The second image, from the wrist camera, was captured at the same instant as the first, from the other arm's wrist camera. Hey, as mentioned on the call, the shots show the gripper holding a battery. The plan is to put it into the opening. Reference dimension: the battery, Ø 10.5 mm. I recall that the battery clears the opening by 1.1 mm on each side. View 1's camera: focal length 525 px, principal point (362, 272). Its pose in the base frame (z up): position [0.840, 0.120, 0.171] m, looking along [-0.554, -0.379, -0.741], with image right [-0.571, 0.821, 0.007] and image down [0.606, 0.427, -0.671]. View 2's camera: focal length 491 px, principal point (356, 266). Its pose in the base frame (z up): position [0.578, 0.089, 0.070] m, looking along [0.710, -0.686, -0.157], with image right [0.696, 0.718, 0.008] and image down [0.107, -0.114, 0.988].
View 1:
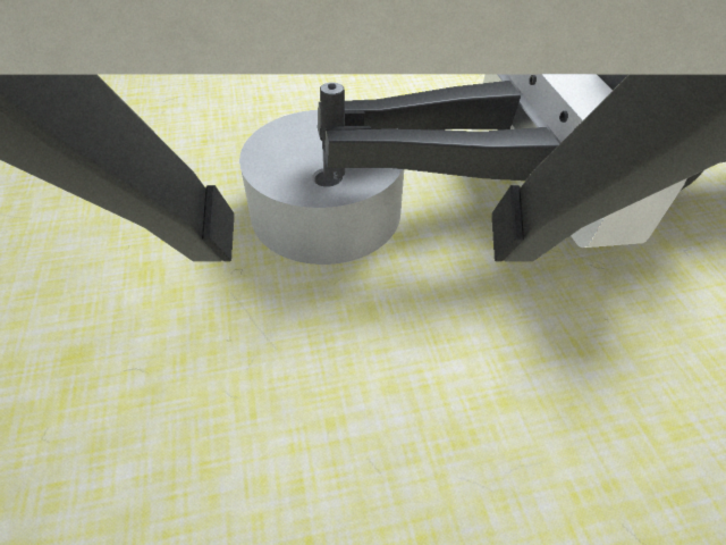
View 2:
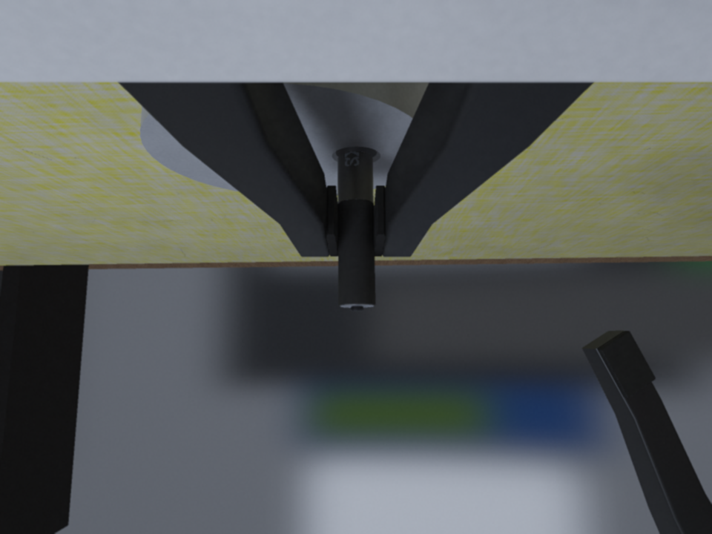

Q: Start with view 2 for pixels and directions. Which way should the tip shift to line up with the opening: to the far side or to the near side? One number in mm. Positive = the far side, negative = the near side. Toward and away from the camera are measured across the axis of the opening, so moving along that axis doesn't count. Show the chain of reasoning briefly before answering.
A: View 2: tip at (355, 157), opening at (356, 156)
View 1: tip at (334, 172), opening at (327, 177)
Let g be the gap along the axis, d the offset away from view 2's camera, and s the offset to the right in view 2
s ≈ -0.3 mm
In view 2 it looks 0.4 mm out along the axis: 0.93 g + 0.37 d = 0.4
In view 1 it looks 3.4 mm across the axis (right is positive): -0.99 d + 0.12 s = 3.4
Solving: g = 1.8 mm, d = -3.5 mm
Answer: 3.5
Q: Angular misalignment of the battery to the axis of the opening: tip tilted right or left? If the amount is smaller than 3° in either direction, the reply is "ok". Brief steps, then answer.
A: Tip at (355, 157)
30 mm back along its center line: (356, 257)
If it were straight, that would be at (355, 257)
The difference has a component of 0.5 px right
At about 3.5 px/mm, that's 0.5 / 3.5 = 0.1 mm
Its back end leans asin(0.1 / 30) = 0° that way
Answer: ok
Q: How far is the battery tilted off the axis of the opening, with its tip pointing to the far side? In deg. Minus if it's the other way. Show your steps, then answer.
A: If it were straight, the battery would be seen about 68° from end-on
It's seen about 68° from end-on
Its back end leans 68 - 68 = 0°
Answer: 0
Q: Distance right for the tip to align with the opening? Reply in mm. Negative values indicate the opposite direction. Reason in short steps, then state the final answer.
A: Tip at (355, 157), opening at (356, 156)
Gap along the axis ≈ 1.8 mm
Pushed straight in, it lands at (355, 151)
Its miss has a component of 1.2 px left
Scale that way ≈ 3.34 px/mm
Offset = 1.2 / 3.34 = 0.4 mm
Answer: 0.4
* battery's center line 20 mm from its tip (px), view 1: (333, 137)
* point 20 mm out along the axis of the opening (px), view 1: (325, 141)
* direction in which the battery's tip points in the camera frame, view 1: [-0.02, 0.67, 0.74]
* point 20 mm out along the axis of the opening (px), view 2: (356, 220)
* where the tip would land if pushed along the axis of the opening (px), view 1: (334, 175)
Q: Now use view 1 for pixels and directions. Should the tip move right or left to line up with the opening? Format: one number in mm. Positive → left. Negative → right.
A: 3.4
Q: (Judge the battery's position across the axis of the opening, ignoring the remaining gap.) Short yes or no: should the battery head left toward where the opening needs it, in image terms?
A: Yes
